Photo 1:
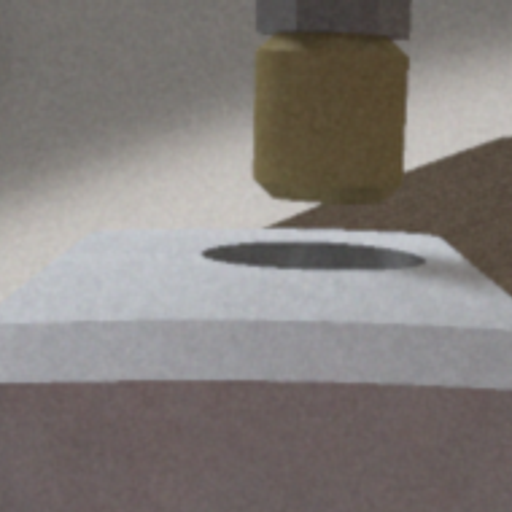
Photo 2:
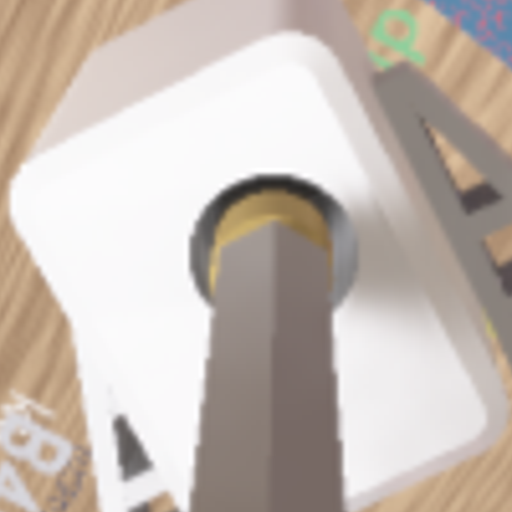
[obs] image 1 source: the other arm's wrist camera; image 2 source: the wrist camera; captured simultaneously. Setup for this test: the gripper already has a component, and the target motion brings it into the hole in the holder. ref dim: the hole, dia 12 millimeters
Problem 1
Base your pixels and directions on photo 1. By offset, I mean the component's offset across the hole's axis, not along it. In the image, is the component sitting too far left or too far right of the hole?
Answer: Right
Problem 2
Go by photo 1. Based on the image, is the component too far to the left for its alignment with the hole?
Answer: No
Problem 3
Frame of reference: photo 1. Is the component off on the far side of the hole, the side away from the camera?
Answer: Yes
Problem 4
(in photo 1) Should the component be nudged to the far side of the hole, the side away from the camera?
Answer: No
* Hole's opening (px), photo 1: (313, 254)
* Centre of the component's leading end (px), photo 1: (327, 199)
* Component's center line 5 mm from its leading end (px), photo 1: (330, 109)
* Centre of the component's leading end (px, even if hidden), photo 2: (273, 244)
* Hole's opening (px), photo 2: (273, 255)
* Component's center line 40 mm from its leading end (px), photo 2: (268, 436)
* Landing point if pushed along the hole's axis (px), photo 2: (273, 234)
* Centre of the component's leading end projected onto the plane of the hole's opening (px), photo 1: (325, 251)
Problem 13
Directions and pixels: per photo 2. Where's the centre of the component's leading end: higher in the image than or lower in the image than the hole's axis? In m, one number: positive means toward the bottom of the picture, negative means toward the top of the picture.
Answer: -0.0015
